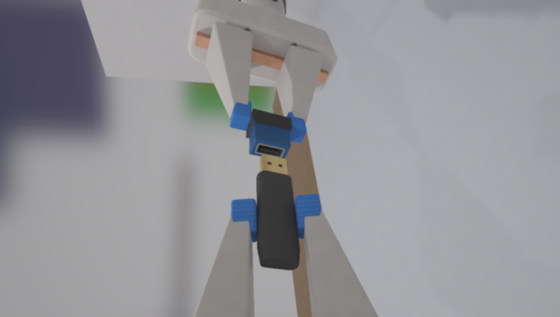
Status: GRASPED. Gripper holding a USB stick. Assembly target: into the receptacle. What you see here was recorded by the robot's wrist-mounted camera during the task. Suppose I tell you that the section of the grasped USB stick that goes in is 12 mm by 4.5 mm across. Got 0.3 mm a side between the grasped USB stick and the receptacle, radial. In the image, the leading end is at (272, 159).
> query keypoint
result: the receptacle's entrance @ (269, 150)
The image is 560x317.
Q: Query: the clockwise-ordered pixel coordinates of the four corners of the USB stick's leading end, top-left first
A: (262, 153), (286, 158), (282, 165), (259, 160)
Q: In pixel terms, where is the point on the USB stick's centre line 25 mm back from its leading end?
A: (275, 200)
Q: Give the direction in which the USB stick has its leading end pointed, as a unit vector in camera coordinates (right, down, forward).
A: [-0.07, -0.68, 0.73]
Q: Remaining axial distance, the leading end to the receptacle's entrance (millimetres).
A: 7.3 mm
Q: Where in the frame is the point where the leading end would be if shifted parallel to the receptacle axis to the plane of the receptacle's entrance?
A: (272, 149)
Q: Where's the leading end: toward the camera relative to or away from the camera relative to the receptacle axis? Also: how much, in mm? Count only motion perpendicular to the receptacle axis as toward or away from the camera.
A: 1.1 mm toward
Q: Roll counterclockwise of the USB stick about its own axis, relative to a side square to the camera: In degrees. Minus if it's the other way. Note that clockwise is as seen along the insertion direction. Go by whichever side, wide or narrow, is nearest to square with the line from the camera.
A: -22
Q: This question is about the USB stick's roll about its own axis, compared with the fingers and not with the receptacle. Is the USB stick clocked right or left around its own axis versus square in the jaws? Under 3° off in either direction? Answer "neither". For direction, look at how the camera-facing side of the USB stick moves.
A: right
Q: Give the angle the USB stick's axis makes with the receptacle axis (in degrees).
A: 0
